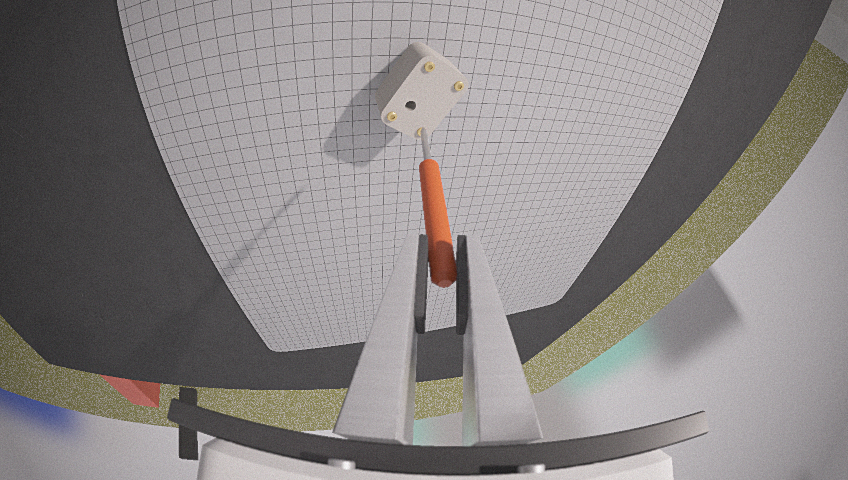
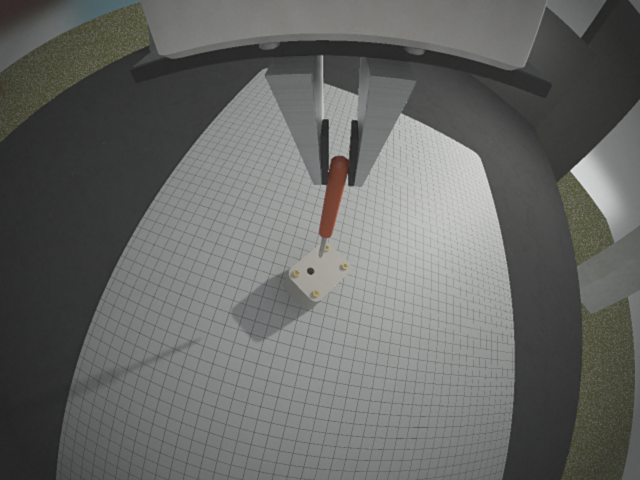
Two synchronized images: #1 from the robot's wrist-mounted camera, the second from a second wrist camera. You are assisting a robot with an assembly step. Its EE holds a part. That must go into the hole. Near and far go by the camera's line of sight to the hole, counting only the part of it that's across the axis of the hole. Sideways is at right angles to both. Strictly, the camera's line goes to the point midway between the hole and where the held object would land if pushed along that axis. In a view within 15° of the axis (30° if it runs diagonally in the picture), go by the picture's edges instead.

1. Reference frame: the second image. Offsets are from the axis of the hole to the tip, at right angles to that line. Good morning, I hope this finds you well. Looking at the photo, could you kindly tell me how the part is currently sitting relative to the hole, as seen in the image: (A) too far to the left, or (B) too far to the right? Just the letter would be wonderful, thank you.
B
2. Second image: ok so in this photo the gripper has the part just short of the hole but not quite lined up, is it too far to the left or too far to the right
too far to the right
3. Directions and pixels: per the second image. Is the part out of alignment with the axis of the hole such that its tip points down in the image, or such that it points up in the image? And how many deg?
1.6° down
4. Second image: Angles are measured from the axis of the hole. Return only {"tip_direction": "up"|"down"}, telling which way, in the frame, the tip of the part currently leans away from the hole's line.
{"tip_direction": "down"}
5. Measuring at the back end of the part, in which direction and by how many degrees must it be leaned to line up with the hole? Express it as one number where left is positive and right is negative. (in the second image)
-9.6°
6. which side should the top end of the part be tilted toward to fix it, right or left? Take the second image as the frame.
right
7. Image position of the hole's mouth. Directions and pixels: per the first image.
(410, 105)
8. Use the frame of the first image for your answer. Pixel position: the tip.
(422, 127)
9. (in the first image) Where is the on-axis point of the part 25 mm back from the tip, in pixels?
(427, 159)
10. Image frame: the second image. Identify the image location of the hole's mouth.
(310, 271)
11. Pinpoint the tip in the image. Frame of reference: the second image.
(320, 258)
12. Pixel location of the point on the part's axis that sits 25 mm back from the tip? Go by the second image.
(324, 237)
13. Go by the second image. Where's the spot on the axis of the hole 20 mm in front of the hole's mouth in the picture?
(318, 259)
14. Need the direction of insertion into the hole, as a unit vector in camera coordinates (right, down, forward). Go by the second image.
[-0.26, 0.47, 0.84]
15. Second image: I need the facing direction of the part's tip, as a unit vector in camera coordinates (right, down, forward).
[-0.10, 0.51, 0.85]
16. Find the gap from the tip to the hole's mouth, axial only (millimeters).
22
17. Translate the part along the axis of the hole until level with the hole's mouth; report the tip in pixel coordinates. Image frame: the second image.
(311, 271)
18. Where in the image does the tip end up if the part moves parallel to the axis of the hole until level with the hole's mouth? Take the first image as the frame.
(412, 105)
